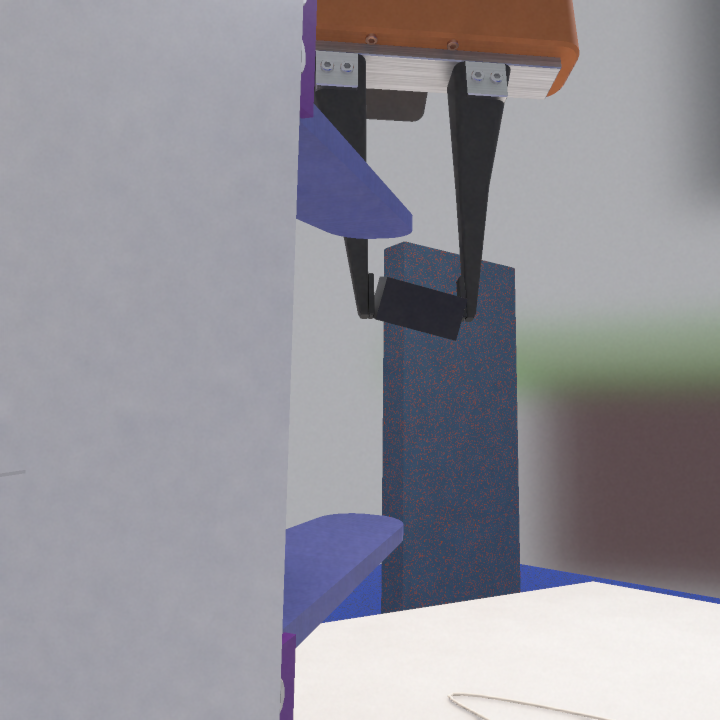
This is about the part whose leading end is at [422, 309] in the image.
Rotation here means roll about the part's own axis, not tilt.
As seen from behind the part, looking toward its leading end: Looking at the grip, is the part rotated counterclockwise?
Yes
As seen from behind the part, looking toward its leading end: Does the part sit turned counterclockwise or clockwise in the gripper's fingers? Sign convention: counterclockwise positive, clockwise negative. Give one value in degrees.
13.2
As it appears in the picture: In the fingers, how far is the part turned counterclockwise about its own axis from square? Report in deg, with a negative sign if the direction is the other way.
-13.2
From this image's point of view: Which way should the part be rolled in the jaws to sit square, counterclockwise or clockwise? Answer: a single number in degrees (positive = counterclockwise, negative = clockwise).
13.2
